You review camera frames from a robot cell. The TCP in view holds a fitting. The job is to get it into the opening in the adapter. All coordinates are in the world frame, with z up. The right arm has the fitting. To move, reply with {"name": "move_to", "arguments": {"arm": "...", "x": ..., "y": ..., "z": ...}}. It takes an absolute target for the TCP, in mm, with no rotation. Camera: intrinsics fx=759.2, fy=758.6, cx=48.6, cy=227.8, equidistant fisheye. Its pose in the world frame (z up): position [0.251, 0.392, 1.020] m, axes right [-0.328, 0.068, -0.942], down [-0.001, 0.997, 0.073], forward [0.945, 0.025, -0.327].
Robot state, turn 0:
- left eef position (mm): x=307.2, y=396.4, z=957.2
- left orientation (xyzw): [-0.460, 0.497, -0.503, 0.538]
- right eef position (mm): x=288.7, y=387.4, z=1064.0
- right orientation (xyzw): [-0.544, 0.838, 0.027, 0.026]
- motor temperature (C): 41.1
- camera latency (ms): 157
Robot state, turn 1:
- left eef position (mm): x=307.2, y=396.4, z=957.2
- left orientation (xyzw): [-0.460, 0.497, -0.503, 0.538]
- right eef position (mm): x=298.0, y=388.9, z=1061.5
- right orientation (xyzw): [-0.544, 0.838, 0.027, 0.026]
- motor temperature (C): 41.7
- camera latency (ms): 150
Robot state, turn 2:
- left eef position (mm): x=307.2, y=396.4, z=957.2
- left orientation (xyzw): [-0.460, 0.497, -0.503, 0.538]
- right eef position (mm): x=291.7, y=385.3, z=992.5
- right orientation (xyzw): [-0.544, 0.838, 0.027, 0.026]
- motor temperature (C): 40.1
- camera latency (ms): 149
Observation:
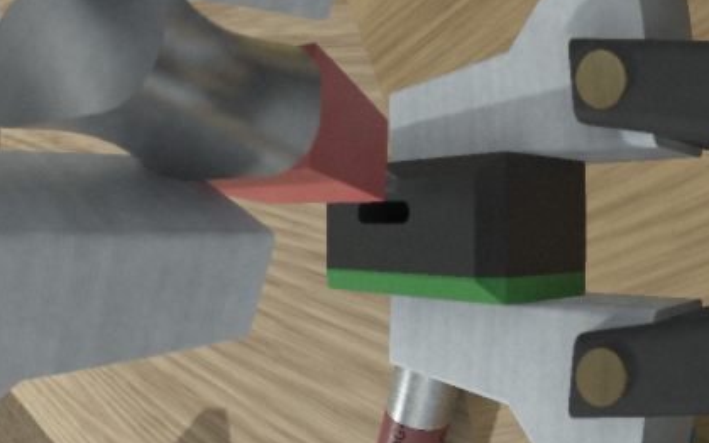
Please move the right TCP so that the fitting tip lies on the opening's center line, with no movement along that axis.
{"name": "move_to", "arguments": {"arm": "right", "x": 294.0, "y": 387.5, "z": 992.7}}

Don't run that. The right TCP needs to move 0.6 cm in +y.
{"name": "move_to", "arguments": {"arm": "right", "x": 291.7, "y": 391.3, "z": 992.5}}
